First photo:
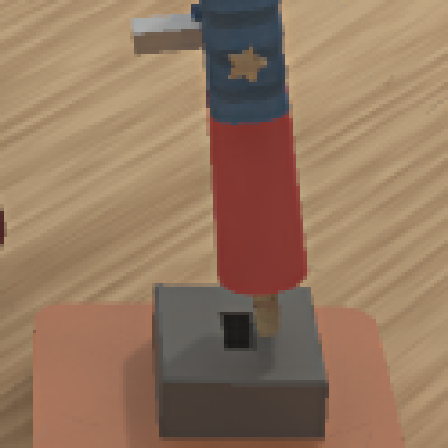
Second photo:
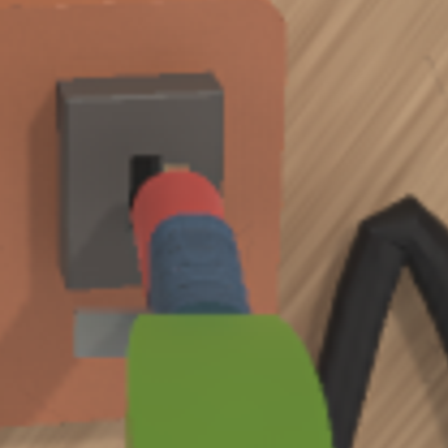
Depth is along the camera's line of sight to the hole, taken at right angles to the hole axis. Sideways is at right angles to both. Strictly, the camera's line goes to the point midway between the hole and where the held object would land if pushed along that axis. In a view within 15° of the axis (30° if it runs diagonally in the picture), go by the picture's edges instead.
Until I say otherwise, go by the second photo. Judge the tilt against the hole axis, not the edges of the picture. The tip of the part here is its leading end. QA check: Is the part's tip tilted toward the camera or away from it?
The tip is tilted 3° away from the camera.
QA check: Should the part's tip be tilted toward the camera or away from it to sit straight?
The tip should be tilted 3° toward the camera.
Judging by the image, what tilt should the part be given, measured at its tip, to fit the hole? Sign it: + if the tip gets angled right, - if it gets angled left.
-7°
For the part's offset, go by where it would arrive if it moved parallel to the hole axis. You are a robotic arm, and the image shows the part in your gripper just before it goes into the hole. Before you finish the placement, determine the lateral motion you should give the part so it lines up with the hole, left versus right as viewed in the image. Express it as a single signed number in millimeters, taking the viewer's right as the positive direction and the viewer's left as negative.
-3 mm
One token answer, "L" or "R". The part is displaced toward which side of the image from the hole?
R
